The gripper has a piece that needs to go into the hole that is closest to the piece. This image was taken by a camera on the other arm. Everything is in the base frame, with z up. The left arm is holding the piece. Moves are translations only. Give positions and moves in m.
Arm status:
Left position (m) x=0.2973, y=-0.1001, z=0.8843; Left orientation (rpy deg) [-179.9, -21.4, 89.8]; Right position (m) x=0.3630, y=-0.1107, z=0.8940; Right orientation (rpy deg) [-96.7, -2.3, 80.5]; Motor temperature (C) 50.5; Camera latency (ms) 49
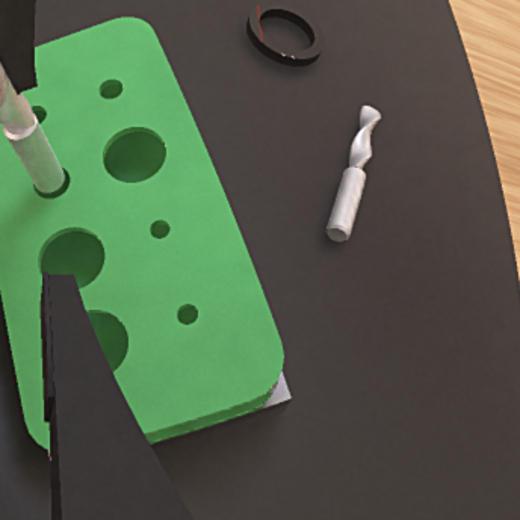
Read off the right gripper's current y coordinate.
-0.1107
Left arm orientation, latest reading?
[-179.9, -21.4, 89.8]
